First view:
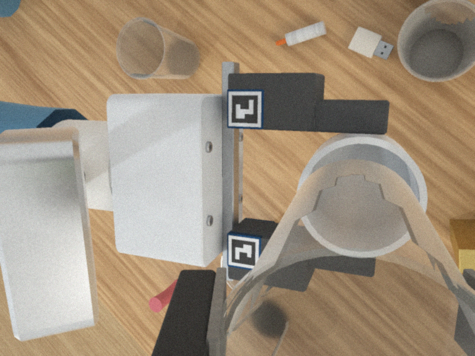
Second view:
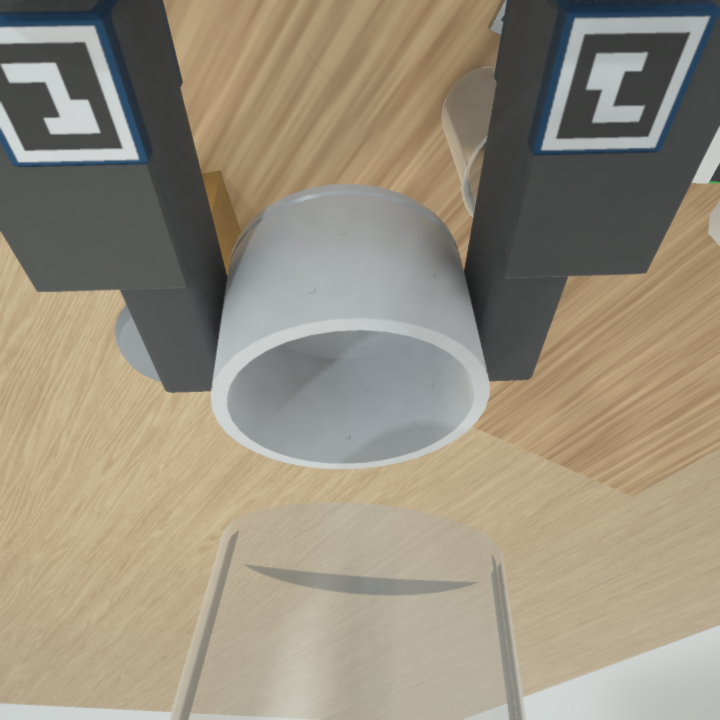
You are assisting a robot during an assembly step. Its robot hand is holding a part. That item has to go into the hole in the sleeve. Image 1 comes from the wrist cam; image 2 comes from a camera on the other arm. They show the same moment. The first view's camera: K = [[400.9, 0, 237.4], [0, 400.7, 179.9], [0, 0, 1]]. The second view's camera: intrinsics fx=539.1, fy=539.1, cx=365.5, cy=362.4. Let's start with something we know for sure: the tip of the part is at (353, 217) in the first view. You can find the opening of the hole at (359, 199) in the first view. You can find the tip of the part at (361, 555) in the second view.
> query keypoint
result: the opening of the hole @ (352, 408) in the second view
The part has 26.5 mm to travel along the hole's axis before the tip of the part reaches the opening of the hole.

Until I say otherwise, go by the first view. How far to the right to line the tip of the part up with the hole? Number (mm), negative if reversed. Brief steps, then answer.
Tip at (353, 217), hole at (359, 199)
Gap along the axis ≈ 26.5 mm
Pushed straight in, it lands at (353, 197)
Its miss has a component of 6.0 px to the left
Scale that way ≈ 2.66 px/mm
Offset = 6.0 / 2.66 = 2.3 mm
Answer: +2.3

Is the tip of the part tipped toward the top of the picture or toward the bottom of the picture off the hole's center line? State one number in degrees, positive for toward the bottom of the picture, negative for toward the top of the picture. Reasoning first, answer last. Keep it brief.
Tip at (353, 217)
50 mm back along its center line: (352, 310)
If it were straight, that would be at (352, 286)
The difference has a component of 25.4 px toward the bottom of the picture
At about 4.25 px/mm, that's 25.4 / 4.25 = 6.0 mm
Its back end leans asin(6.0 / 50) = 7° that way, so its tip points toward the top of the picture
Answer: -7
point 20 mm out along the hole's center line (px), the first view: (359, 213)
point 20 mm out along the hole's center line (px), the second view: (356, 517)
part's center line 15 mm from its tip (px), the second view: (353, 672)
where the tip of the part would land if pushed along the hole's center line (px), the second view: (353, 402)

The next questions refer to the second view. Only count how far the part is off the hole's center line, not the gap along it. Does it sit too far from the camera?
No.

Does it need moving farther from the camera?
Yes.

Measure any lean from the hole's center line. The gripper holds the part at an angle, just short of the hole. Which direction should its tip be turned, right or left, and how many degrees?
Left, 7 degrees

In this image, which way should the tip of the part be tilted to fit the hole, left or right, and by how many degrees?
Left, 7 degrees

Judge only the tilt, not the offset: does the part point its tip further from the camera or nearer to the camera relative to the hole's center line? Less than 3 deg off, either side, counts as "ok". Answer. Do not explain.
ok
